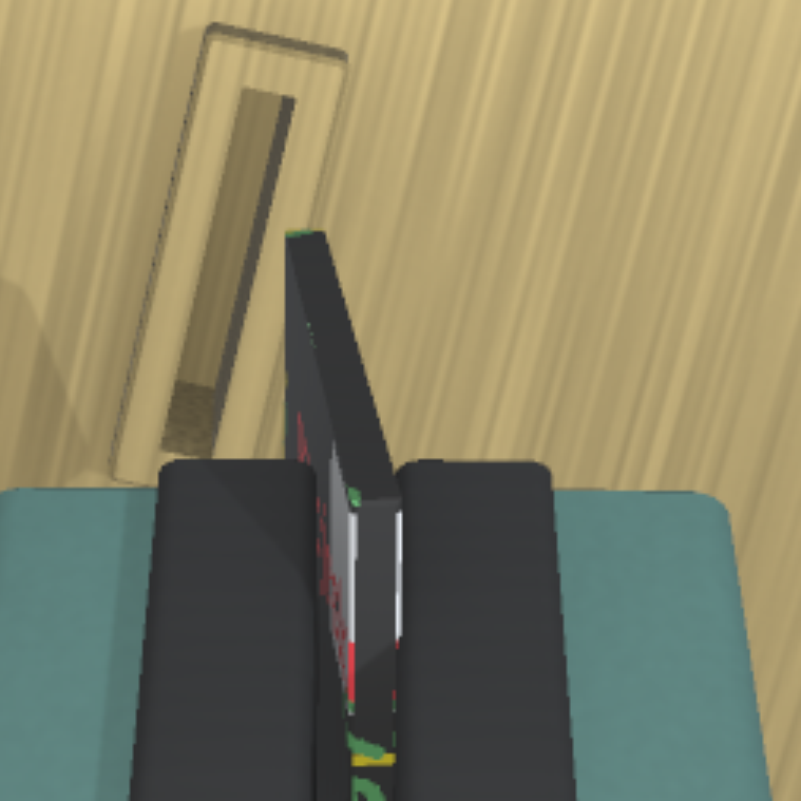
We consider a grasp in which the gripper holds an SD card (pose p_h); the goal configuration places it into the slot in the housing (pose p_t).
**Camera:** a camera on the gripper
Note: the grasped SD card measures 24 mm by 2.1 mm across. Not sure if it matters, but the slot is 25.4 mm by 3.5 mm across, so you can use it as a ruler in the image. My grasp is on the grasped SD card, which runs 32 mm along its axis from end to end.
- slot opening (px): x=226, y=277
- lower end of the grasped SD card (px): x=303, y=437
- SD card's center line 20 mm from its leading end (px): x=342, y=620
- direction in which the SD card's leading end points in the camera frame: [-0.13, -0.29, 0.95]
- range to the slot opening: 15.8 cm
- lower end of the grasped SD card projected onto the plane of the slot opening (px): x=295, y=272
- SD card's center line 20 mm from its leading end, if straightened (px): x=311, y=609

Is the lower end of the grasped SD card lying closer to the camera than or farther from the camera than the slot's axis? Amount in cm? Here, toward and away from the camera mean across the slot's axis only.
0.03 cm closer

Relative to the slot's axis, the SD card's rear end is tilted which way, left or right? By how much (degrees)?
4° right

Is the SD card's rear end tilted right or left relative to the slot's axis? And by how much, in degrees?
4° right

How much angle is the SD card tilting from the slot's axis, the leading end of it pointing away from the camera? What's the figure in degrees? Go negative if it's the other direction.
-2

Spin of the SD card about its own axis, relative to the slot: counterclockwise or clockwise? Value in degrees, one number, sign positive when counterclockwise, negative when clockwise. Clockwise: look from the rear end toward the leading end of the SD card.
13

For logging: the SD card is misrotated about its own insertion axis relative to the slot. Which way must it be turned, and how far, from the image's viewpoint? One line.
clockwise 13 degrees

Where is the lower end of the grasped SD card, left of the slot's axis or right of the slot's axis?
right
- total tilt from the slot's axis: 5°
